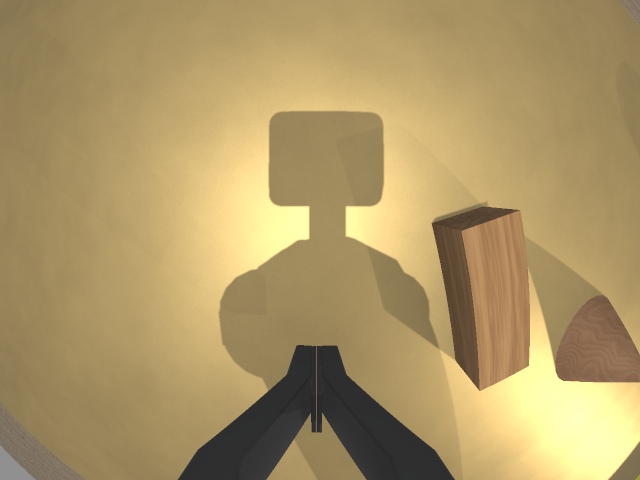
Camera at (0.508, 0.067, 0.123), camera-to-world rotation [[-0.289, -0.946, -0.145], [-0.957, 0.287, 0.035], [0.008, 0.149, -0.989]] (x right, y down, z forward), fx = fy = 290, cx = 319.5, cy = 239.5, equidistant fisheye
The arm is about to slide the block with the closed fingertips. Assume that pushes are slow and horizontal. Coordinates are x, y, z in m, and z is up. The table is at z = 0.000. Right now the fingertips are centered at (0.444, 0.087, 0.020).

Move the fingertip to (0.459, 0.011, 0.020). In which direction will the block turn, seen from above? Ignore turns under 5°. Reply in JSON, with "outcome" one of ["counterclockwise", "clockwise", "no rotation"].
{"outcome": "clockwise"}
